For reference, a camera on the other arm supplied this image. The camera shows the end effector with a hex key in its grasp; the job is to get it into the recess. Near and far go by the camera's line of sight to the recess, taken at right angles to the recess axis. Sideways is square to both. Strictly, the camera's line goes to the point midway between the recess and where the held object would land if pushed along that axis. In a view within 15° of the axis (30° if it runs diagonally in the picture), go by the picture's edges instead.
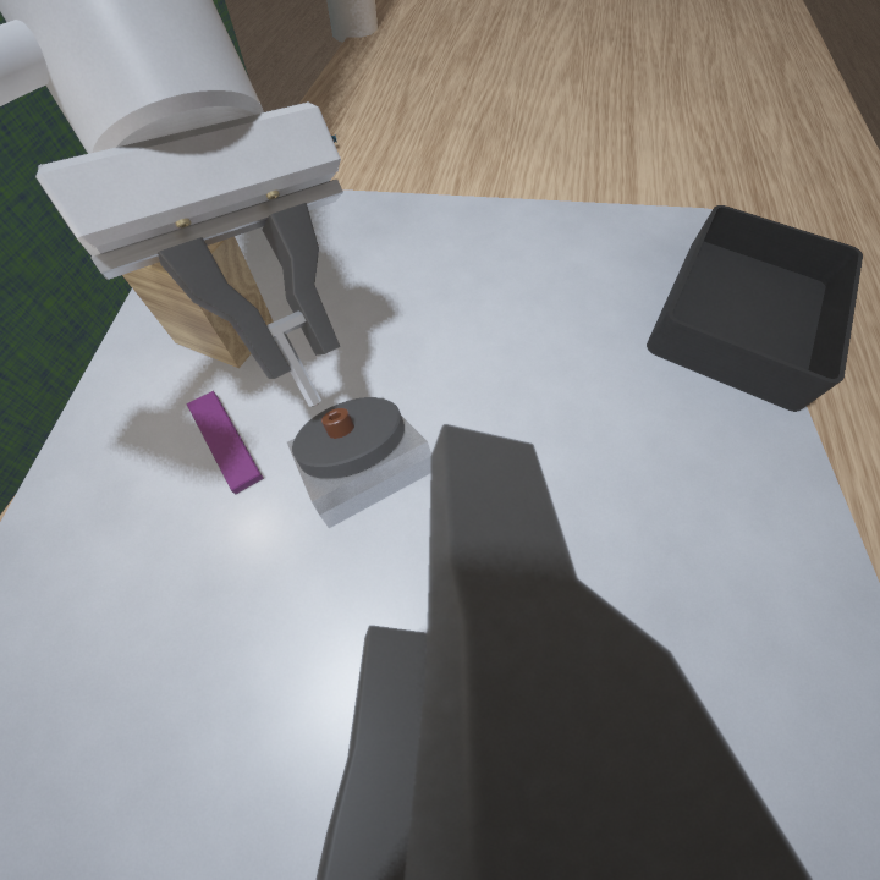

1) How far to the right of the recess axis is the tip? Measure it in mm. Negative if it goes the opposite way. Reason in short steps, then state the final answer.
Tip at [315, 403], recess at [334, 415]
Gap along the axis ≈ 9.6 mm
Pushed straight in, it lands at [323, 420]
Its miss has a component of 12.0 px to the left
Scale that way ≈ 2.17 px/mm
Offset = 12.0 / 2.17 = 5.5 mm
=> -5.5

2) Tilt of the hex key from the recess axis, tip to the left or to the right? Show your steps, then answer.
Tip at [315, 403]
30 mm back along its center line: [282, 342]
If it were straight, that would be at [286, 344]
The difference has a component of 3.1 px to the left
At about 2.45 px/mm, that's 3.1 / 2.45 = 1.3 mm
Its rear end leans asin(1.3 / 30) = 2° that way, so its tip points to the right
=> Right

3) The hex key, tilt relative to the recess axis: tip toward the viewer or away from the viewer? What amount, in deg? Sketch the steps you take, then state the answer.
Tip at [315, 403]
30 mm back along its center line: [282, 342]
If it were straight, that would be at [286, 344]
The difference has a component of 3.6 px away from the viewer
At about 0.75 px/mm, that's 3.6 / 0.75 = 4.8 mm
Its rear end leans asin(4.8 / 30) = 9° that way, so its tip points toward the viewer
=> 9 degrees toward

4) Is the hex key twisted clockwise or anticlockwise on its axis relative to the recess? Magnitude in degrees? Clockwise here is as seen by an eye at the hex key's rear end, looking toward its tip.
Unclear from this view: probably between 25 degrees clockwise and 15 degrees anticlockwise. A closer look or another angle would help.

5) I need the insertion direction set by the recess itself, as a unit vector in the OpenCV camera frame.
[0.23, 0.78, 0.58]

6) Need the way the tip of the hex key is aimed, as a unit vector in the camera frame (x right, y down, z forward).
[0.33, 0.82, 0.46]

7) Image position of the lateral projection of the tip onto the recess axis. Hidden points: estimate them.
[326, 398]
